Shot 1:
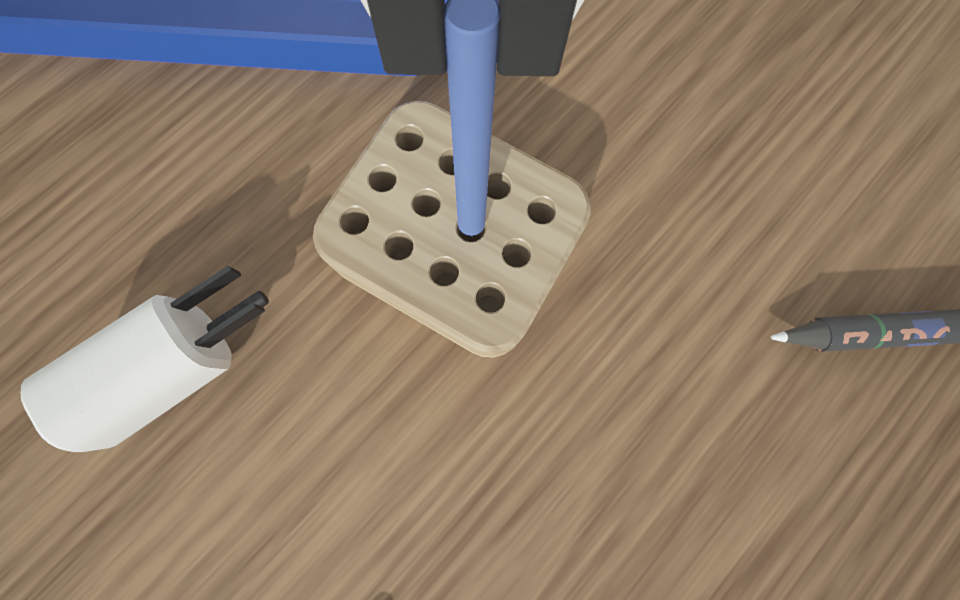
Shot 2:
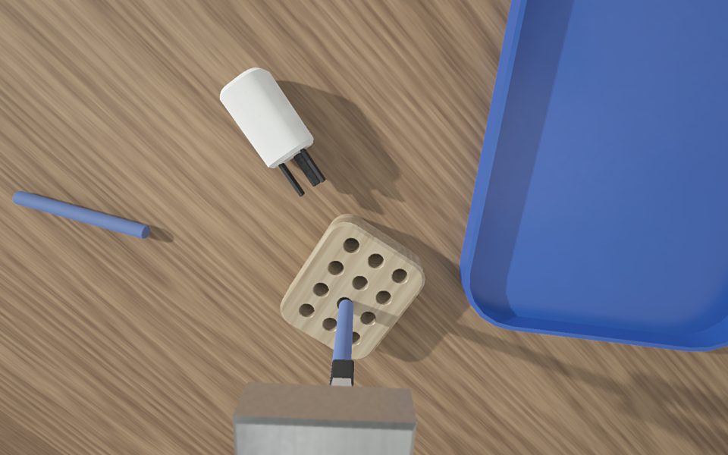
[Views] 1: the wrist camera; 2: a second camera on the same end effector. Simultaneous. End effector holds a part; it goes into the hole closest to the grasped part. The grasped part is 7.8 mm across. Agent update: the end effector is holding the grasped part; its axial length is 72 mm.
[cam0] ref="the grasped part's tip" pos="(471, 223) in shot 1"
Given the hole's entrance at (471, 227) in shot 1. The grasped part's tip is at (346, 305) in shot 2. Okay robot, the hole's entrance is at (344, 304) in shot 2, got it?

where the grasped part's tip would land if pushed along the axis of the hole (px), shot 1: (471, 224)
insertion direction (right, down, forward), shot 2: [0.05, -0.28, 0.96]
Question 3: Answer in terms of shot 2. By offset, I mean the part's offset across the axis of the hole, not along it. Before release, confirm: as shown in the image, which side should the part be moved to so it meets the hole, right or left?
Left
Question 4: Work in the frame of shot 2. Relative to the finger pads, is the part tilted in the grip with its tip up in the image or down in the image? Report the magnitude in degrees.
0°
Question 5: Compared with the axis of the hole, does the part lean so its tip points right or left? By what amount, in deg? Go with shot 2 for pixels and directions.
3° left
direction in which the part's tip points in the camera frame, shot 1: [-0.02, 0.25, 0.97]
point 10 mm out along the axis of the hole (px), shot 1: (471, 214)
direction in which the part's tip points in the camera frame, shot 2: [-0.01, -0.28, 0.96]
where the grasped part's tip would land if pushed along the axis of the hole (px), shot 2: (346, 304)
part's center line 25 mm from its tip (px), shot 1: (471, 179)
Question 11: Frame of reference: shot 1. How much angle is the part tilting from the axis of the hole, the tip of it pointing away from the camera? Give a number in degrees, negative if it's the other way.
-3
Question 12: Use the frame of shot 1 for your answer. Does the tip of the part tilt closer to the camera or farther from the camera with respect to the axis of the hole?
closer
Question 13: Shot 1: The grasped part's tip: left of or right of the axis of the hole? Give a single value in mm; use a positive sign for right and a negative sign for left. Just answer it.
0
